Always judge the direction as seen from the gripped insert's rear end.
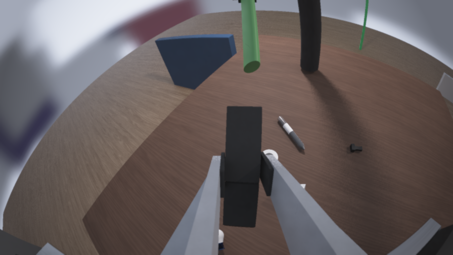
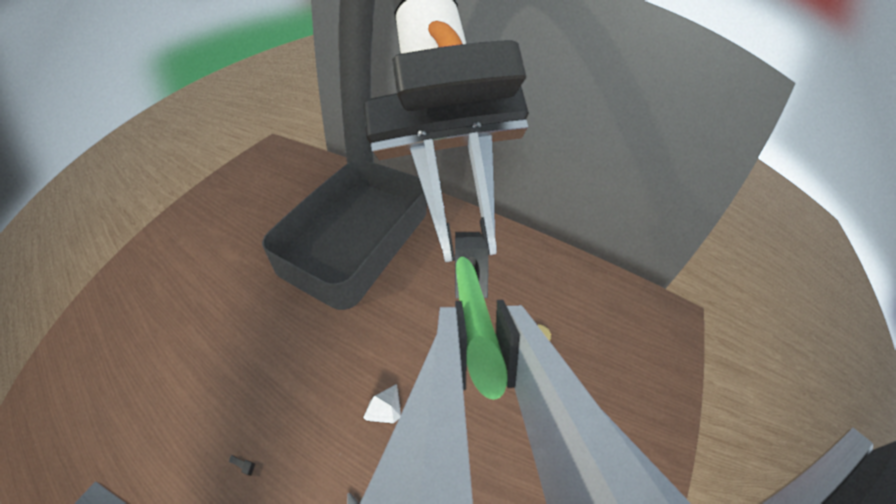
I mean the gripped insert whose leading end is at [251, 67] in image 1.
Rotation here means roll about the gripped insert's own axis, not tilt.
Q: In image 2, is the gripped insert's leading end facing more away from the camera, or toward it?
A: Away
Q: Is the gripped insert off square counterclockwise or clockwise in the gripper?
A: Counterclockwise
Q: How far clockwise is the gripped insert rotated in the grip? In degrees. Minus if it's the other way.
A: -16.8
